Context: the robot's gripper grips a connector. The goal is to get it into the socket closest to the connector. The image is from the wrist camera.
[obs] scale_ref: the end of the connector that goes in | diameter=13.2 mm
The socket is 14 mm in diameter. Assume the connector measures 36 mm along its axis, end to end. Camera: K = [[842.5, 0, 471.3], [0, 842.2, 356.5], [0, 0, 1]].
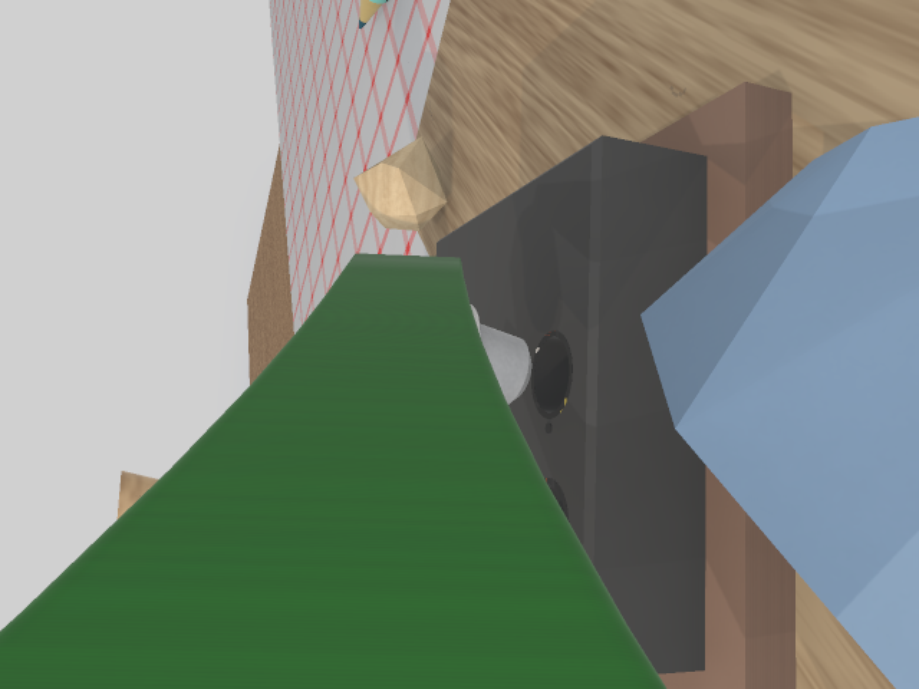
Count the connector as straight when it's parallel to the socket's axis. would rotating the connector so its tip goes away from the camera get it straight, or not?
no
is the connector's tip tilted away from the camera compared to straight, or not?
yes
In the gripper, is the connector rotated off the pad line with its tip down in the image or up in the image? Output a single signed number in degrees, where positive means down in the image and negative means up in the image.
25
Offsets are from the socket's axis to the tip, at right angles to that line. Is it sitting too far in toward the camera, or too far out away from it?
Too far out away from it
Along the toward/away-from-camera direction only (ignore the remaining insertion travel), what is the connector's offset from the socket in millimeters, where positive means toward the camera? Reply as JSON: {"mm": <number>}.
{"mm": -0.9}
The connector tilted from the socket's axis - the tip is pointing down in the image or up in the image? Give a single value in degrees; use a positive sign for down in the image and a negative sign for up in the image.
12
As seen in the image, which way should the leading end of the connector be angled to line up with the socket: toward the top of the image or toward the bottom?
top
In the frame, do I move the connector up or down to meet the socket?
up
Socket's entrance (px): [551, 374]
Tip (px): [516, 375]
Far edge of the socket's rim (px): [534, 373]
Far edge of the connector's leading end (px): [504, 374]
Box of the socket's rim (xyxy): [534, 336, 569, 412]
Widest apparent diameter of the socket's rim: 76 px
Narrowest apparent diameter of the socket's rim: 35 px
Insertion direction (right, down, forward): [0.93, 0.08, 0.37]
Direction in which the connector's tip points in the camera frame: [0.84, 0.29, 0.46]
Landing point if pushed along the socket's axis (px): [548, 377]
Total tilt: 14°
